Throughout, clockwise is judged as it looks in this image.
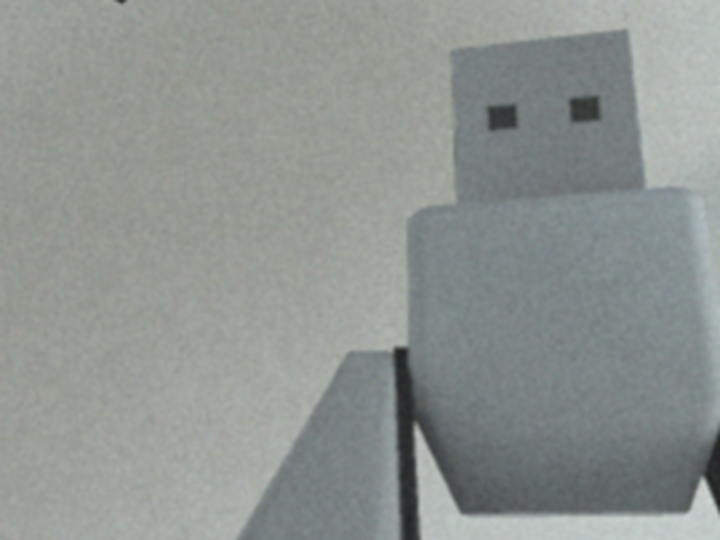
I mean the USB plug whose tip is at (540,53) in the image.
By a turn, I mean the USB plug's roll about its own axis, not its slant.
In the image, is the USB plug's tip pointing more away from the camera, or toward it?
away
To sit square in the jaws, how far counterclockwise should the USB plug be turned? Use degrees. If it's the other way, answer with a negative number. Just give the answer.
-13.1
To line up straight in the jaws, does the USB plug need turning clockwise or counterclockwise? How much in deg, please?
clockwise, 13.1°
